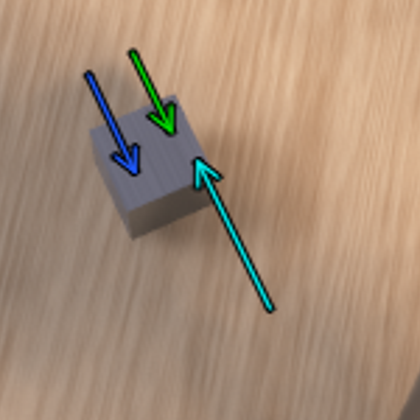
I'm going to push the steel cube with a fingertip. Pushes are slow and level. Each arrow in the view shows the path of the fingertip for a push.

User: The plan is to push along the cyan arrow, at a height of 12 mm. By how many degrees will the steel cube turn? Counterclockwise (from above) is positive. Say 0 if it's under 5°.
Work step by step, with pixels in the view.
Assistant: The push goes from [270, 308] to [198, 162].
In the view, it goes mostly up.
The center of mass is at [152, 167].
The push's line passes right of the center of mass.
Pushing up, right of the center of mass, turns it counterclockwise.
Answer: 45
